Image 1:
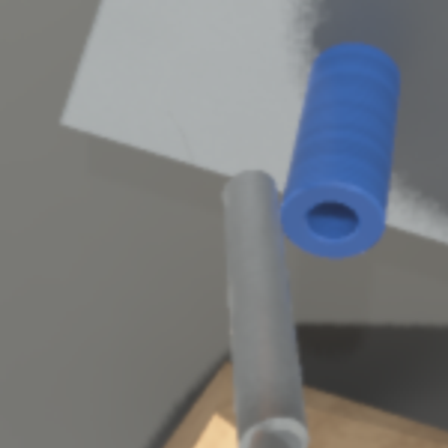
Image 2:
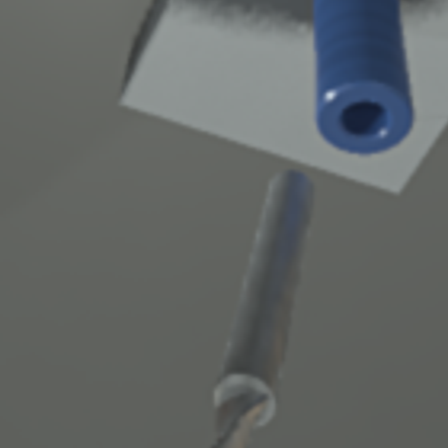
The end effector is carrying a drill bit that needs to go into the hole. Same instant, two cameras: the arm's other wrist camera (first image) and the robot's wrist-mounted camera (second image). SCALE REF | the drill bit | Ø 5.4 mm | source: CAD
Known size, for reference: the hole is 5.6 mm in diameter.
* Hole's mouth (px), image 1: (332, 222)
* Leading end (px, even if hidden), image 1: (249, 188)
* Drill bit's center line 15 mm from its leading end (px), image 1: (259, 298)
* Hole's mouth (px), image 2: (365, 121)
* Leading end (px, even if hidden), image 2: (293, 188)
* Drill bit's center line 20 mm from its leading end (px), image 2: (264, 315)
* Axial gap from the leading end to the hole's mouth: 3.1 mm
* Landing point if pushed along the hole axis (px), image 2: (293, 166)
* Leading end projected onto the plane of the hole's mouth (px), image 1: (255, 165)

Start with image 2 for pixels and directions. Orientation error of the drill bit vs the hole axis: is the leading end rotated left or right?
Right

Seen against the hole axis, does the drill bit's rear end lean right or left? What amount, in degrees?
Left, 7 degrees

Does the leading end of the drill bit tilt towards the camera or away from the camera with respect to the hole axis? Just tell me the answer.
Away

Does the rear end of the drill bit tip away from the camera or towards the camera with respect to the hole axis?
Towards

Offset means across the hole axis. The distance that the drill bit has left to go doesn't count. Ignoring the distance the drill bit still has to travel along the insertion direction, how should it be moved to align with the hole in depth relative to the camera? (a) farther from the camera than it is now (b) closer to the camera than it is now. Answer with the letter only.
b

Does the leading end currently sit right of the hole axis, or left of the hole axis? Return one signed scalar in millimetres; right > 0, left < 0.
-8.5

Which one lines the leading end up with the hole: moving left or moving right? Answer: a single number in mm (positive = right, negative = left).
8.5
